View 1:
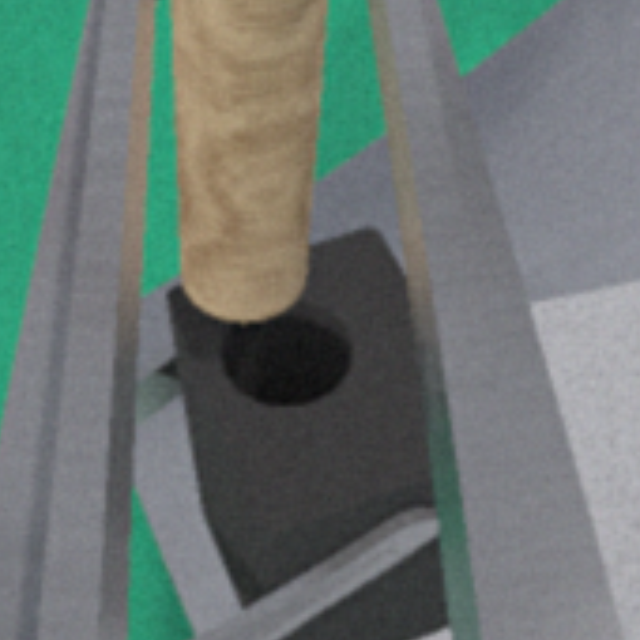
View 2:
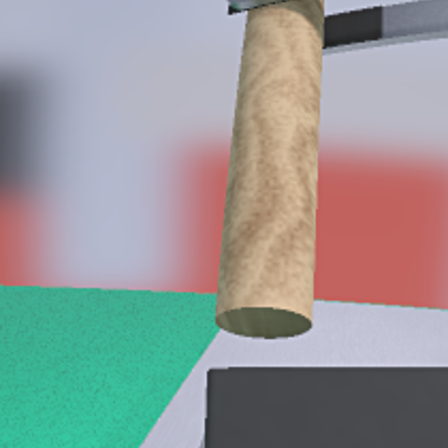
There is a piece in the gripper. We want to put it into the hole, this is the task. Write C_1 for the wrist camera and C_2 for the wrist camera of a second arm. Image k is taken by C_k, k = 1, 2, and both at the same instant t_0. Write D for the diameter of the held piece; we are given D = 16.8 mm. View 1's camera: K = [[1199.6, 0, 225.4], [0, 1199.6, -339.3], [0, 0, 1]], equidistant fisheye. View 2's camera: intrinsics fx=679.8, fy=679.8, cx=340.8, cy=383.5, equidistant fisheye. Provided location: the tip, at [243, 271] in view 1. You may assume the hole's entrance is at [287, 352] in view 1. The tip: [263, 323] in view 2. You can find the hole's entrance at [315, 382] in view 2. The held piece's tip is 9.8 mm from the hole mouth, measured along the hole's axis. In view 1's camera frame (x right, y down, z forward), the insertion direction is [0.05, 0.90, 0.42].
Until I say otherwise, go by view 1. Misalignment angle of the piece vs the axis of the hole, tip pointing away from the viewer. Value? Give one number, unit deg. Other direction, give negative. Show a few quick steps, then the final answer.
If it were straight, the piece would be seen about 36° from end-on
It's seen about 36° from end-on
Its rear end leans 36 - 36 = 0°
Answer: 0

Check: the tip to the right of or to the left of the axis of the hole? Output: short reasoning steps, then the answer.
Tip at [243, 271], hole at [287, 352]
Gap along the axis ≈ 9.8 mm
Pushed straight in, it lands at [246, 309]
Its miss has a component of 38.2 px to the left
Scale that way ≈ 7.26 px/mm
Offset = 38.2 / 7.26 = 5.3 mm
Answer: left

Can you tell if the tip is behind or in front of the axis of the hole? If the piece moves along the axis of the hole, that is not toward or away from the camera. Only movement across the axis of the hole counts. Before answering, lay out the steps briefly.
View 1: tip at [243, 271], hole at [287, 352]
View 2: tip at [263, 323], hole at [315, 382]
Let g be the gap along the axis, d the offset away from view 1's camera, and s the offset to the right in view 1
s ≈ -5.3 mm
In view 1 it looks 11.6 mm out along the axis: 0.53 g + 0.85 d + 0.02 s = 11.6
In view 2 it looks 10.0 mm out along the axis: 0.98 g - 0.07 d - 0.18 s = 10.0
Solving: g = 9.8 mm, d = 7.7 mm
Answer: behind

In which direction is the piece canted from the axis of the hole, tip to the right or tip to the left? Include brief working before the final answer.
Tip at [243, 271]
30 mm back along its center line: [246, 125]
If it were straight, that would be at [233, 125]
The difference has a component of 13.9 px to the right
At about 8.49 px/mm, that's 13.9 / 8.49 = 1.6 mm
Its rear end leans asin(1.6 / 30) = 3° that way, so its tip points to the left
Answer: left
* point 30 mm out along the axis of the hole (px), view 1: [282, 223]
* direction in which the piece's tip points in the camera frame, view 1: [0.00, 0.91, 0.42]
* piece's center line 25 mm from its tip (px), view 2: [271, 196]
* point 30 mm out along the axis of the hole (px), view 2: [317, 222]
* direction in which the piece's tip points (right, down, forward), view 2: [-0.02, 0.97, -0.24]
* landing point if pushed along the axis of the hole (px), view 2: [262, 379]

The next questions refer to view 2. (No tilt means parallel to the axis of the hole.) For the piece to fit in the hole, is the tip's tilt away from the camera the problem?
No

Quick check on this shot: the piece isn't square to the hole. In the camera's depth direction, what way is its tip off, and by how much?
Toward the camera, 3°
